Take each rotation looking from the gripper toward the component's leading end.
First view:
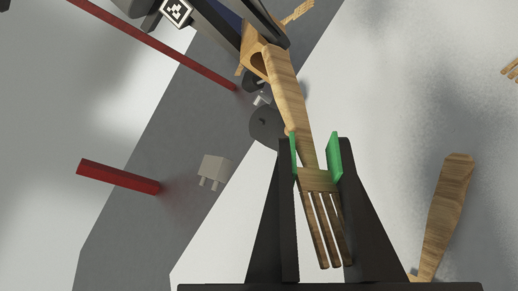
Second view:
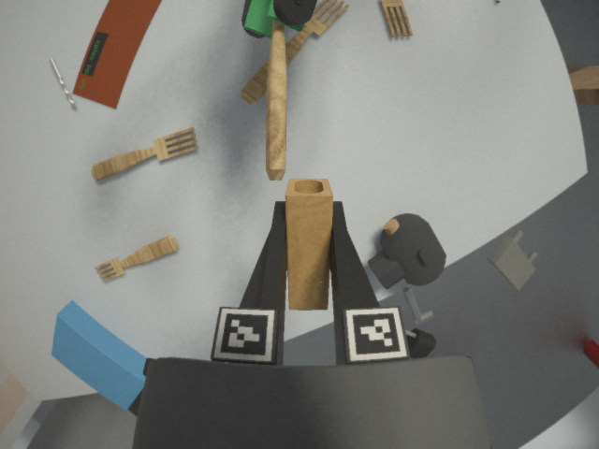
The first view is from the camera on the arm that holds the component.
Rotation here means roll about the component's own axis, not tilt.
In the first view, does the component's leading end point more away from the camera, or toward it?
Away
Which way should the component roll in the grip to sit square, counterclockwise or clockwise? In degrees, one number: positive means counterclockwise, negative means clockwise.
29
